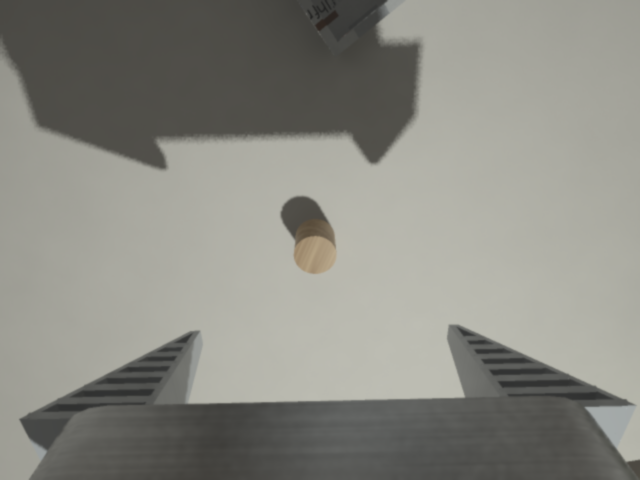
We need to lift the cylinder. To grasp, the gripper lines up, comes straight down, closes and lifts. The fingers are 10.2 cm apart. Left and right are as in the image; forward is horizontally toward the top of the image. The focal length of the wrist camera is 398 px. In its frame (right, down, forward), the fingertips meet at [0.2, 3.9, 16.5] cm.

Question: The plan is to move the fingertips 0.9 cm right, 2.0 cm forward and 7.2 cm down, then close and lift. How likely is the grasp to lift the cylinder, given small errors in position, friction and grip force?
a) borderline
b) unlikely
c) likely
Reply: b

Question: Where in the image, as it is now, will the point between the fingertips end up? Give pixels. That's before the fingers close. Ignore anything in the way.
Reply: [338, 220]

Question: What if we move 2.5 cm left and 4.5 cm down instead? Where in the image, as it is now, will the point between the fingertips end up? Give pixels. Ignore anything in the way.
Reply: [274, 276]

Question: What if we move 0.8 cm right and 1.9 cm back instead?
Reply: [343, 368]

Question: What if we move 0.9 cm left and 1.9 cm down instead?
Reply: [304, 307]

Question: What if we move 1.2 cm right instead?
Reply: [352, 334]
